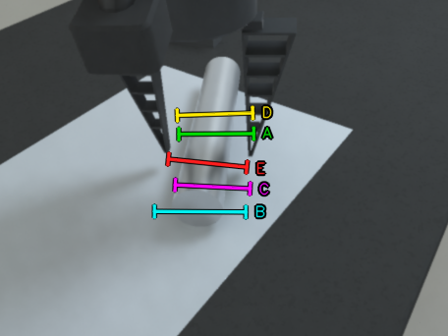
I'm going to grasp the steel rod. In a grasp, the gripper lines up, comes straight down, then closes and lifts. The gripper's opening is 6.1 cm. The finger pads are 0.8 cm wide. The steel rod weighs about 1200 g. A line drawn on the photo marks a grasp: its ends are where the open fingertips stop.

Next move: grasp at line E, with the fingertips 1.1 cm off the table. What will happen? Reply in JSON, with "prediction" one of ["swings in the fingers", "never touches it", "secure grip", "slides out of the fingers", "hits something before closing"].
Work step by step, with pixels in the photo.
Open fingertips: (168, 159) and (246, 167)
Way in: clear.
The fingers overlap it by 2.3 cm from their tips.
Width at the pads: 3.4 cm
Once gripped, the pads press on it about 5° from head-on.
Weight: about 1200 g
Center of mass: (212, 127), 3.8 cm horizontally from the middle of where it's gripped
That's more twist than the pads can resist.
Answer: {"prediction": "swings in the fingers"}
